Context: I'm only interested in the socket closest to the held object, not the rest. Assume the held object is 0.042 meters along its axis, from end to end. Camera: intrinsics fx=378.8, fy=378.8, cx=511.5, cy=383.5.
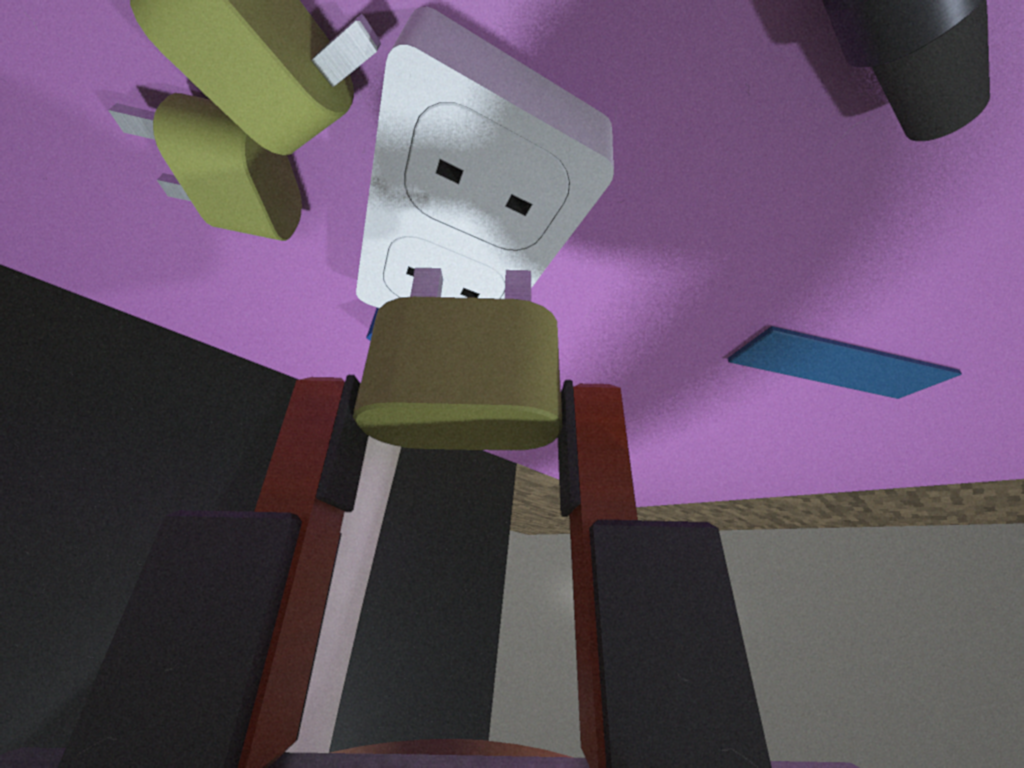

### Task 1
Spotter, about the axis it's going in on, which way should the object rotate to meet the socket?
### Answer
Clockwise
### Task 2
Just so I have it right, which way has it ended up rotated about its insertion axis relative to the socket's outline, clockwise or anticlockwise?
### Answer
Anticlockwise
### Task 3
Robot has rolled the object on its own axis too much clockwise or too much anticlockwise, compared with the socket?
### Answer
anticlockwise
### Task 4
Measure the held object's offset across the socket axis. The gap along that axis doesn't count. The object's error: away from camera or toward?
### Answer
Toward the camera.
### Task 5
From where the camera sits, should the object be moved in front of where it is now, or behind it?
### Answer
behind
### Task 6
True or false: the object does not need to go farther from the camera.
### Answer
False
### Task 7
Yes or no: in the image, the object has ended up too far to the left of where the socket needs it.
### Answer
No
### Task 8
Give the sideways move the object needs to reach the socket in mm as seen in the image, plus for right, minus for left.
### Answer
-1.8 mm
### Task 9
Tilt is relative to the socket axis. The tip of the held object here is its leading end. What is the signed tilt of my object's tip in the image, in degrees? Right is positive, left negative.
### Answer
-5.0°
